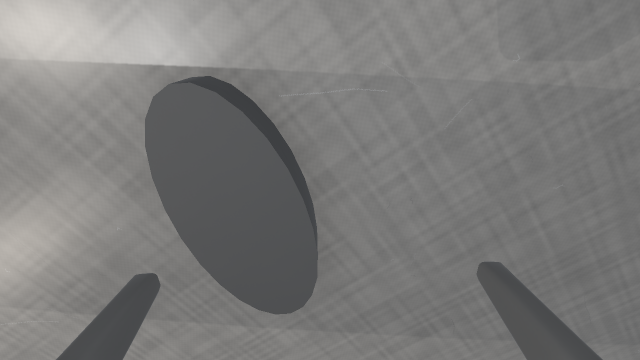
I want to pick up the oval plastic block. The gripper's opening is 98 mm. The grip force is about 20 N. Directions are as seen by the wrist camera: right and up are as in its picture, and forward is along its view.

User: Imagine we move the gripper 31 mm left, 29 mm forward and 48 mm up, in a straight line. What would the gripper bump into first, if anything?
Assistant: Nothing

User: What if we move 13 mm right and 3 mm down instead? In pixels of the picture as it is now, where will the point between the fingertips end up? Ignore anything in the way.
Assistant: [360, 286]

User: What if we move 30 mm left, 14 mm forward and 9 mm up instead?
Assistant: [234, 238]

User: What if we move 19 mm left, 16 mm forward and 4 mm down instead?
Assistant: [266, 271]

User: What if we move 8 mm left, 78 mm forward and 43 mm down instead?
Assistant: [304, 307]

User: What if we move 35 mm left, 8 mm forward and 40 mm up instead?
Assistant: [214, 148]
